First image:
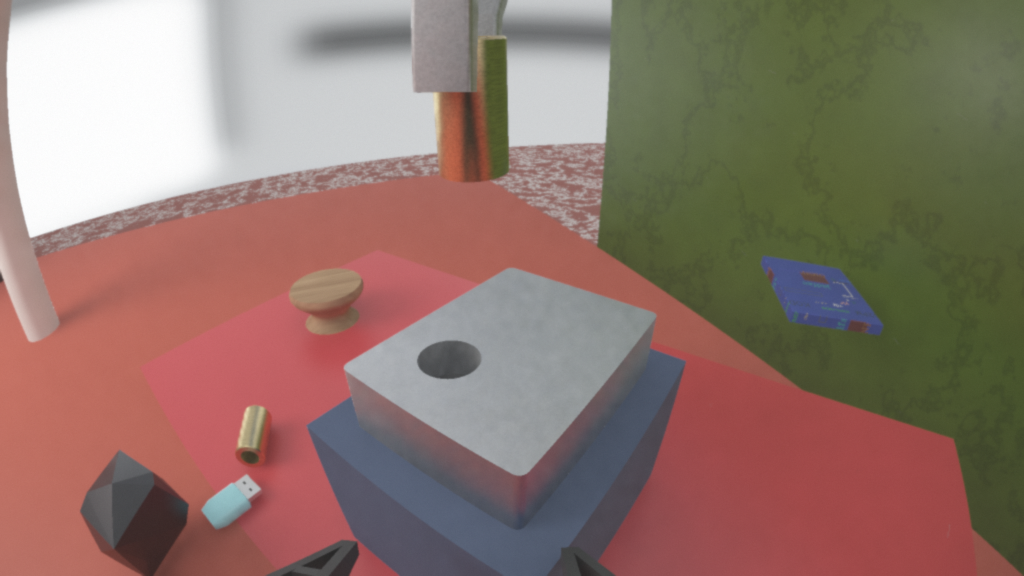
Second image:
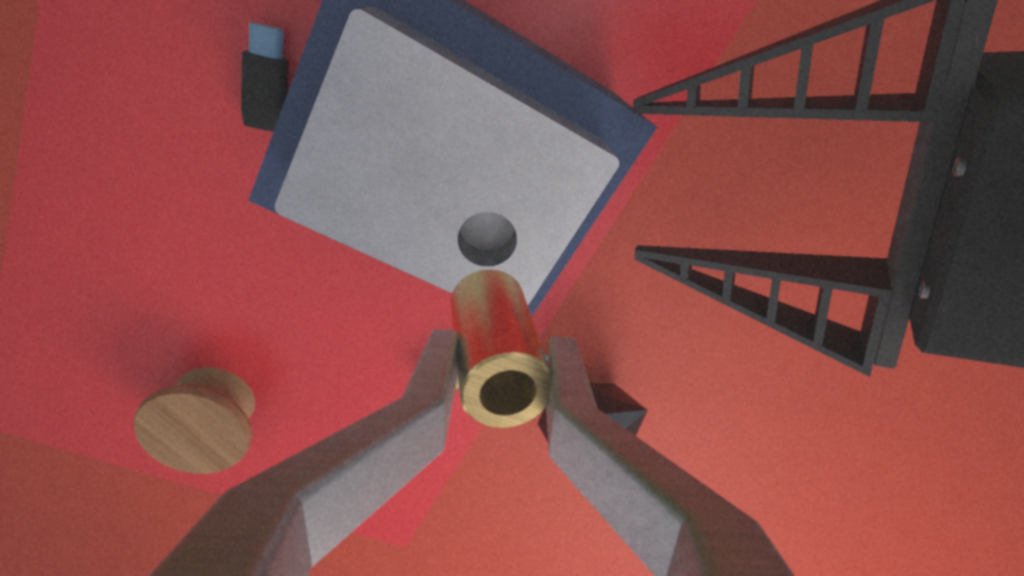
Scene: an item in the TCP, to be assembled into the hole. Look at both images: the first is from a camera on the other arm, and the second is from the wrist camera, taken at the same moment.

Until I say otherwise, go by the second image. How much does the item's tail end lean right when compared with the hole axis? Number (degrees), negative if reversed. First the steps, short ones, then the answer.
Leading end at (487, 302)
30 mm back along its center line: (507, 388)
If it were straight, that would be at (488, 388)
The difference has a component of 18.4 px right
At about 5.69 px/mm, that's 18.4 / 5.69 = 3.2 mm
Its tail end leans asin(3.2 / 30) = 6° that way, so its leading end points left
Answer: +6

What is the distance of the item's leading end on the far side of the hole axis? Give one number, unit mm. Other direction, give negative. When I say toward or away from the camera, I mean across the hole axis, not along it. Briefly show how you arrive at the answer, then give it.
The second image: leading end at (487, 302), hole at (487, 239)
The first image: leading end at (474, 170), hole at (449, 358)
Let g be the gap along the axis, d the offset away from the second image's camera, and s the offset to the right in the second image
s ≈ -0.3 mm
In the second image it looks 13.9 mm out along the axis: 0.4 g + 0.92 d = 13.9
In the first image it looks 43.0 mm out along the axis: 0.8 g + 0.17 d - 0.57 s = 43.0
Solving: g = 55.4 mm, d = -9.0 mm
Answer: -9.0

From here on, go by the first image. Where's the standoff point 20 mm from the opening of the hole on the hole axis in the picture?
(444, 299)

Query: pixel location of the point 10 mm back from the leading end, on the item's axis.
(472, 129)

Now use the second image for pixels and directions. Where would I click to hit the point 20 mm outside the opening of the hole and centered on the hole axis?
(487, 267)

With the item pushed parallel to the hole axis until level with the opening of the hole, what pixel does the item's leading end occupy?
(486, 213)

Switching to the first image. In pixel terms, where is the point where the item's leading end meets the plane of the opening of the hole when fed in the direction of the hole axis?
(479, 360)
